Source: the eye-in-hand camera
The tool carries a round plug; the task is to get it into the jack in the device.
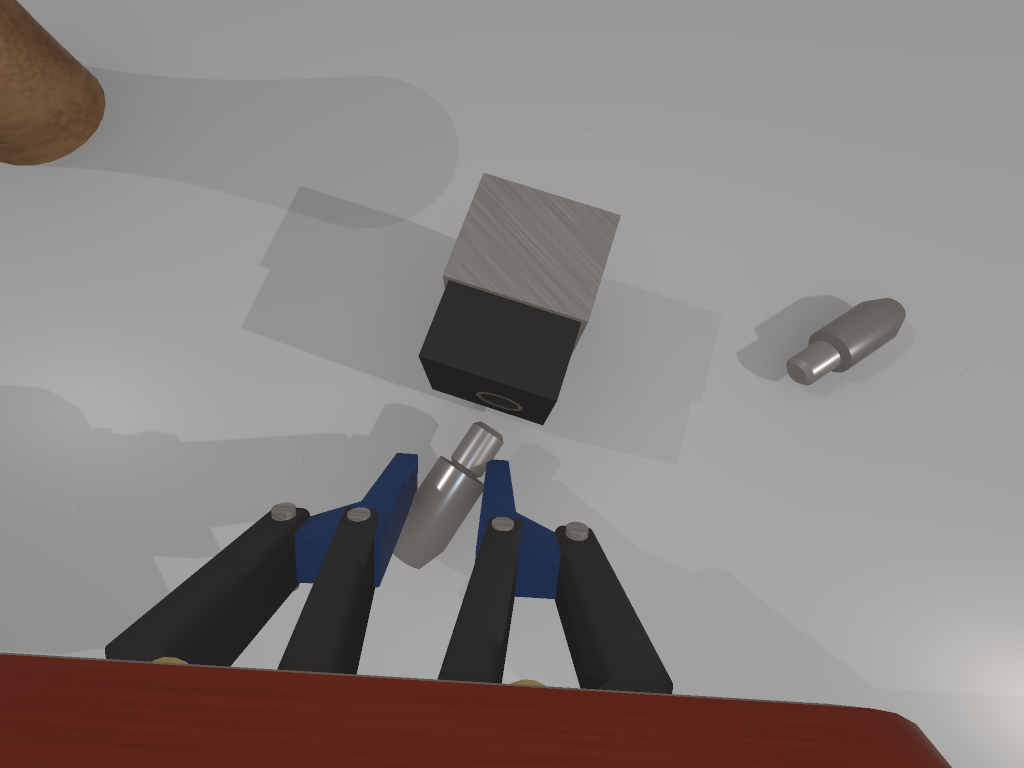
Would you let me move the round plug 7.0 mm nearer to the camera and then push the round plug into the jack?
Not yet. Swing the round plug's rear end 15 degrees to the right and 8 degrees nearer to the camera, pivoting on its tip. Then make that move, and guide it straight in.

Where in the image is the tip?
(491, 428)

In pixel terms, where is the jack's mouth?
(499, 401)

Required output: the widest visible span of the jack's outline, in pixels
40

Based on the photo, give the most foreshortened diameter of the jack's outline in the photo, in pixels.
9

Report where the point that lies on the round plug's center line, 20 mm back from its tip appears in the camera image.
(450, 489)

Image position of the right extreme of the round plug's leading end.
(502, 435)

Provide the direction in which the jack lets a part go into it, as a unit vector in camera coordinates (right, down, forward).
[0.31, -0.91, 0.26]

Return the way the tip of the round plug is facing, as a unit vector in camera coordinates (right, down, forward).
[0.55, -0.82, 0.13]

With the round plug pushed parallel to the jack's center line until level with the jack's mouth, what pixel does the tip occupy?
(498, 407)

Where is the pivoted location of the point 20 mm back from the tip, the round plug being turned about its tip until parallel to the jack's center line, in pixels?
(467, 498)
